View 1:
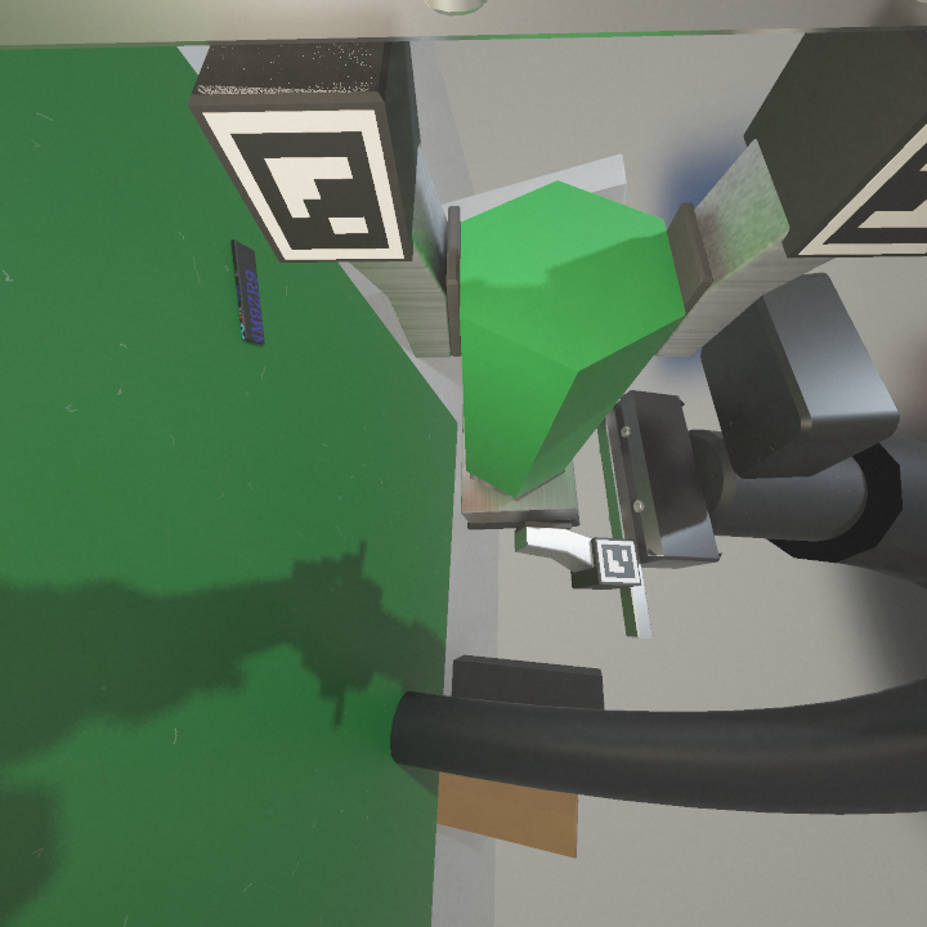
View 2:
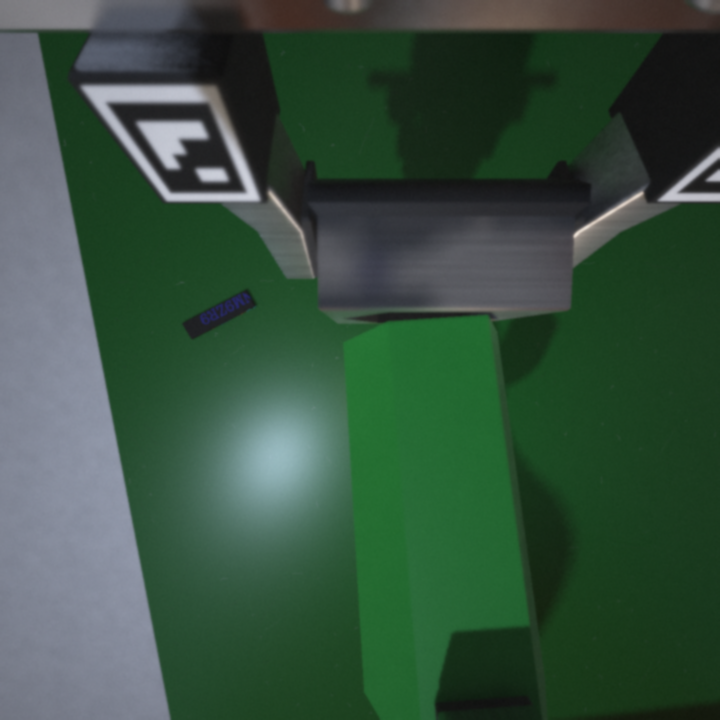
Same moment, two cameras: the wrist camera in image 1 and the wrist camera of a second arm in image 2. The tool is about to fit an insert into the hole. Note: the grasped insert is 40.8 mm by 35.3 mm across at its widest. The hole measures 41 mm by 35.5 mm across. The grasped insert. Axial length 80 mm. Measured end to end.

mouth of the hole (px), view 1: (514, 450)
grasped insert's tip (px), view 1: (513, 445)
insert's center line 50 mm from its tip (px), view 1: (536, 368)
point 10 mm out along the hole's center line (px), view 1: (512, 438)
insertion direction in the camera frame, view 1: [0.22, 0.38, 0.90]
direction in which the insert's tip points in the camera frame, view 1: [0.02, 0.32, 0.95]
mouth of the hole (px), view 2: (420, 318)
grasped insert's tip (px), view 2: (420, 337)
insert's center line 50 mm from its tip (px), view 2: (440, 541)
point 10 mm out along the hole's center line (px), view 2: (420, 356)
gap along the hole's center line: 4.9 mm
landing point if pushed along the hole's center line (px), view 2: (420, 318)
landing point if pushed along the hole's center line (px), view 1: (514, 450)

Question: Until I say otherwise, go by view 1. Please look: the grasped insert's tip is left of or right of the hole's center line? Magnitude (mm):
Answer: left, 0.1 mm

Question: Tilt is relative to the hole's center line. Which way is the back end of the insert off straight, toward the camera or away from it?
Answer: Toward the camera, by 6°.

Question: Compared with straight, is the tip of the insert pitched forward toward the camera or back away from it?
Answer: The tip is pitched back away from the camera.

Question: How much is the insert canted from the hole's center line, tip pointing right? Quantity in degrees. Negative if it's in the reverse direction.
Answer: -11

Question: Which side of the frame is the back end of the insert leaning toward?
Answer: Right
